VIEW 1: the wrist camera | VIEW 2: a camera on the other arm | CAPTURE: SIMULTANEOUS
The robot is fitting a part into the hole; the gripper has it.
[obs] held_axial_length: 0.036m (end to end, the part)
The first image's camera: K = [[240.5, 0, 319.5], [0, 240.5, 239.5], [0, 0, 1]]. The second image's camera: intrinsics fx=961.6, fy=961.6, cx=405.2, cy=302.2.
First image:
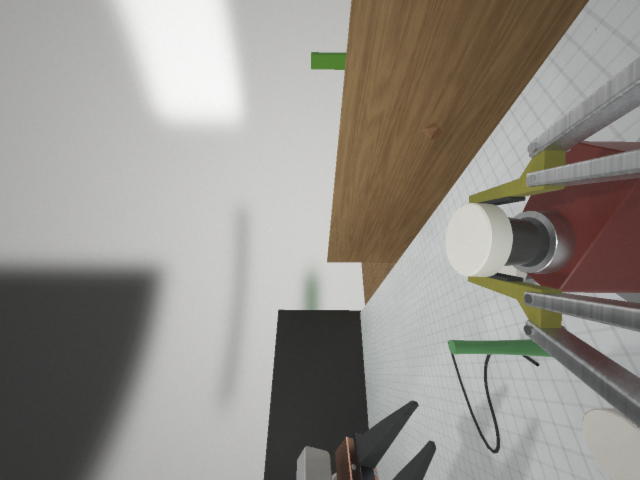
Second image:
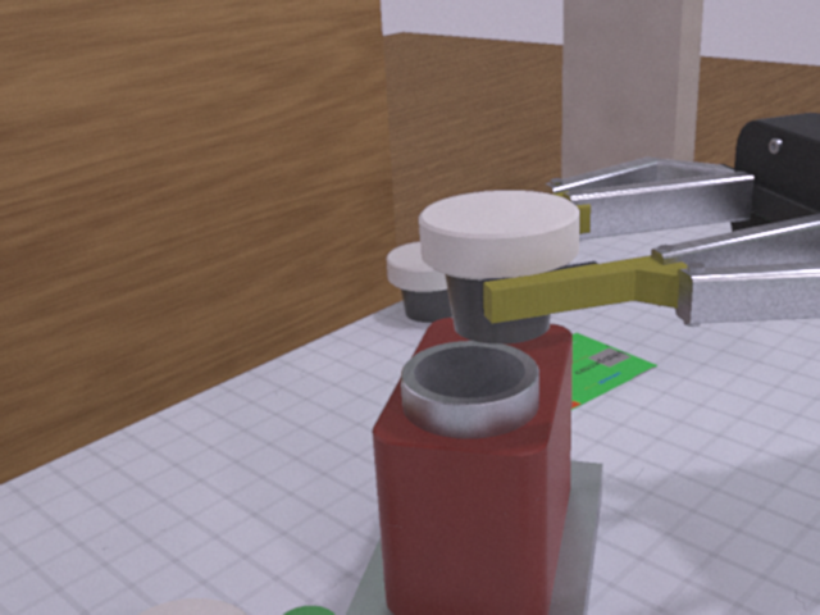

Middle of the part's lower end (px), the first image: [519, 242]
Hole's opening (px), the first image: [526, 242]
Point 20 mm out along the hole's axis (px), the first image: [497, 241]
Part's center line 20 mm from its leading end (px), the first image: [488, 240]
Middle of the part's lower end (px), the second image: [501, 324]
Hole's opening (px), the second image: [469, 370]
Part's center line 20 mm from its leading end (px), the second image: [499, 262]
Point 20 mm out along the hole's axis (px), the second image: [467, 311]
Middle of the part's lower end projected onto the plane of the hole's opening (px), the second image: [502, 364]
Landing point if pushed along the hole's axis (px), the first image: [540, 242]
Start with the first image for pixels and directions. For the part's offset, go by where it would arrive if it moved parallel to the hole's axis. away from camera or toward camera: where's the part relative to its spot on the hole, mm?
toward camera, 10.8 mm
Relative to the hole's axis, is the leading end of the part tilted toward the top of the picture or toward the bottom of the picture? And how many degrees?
2° down
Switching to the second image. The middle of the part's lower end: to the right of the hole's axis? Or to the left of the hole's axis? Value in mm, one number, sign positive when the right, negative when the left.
10.2
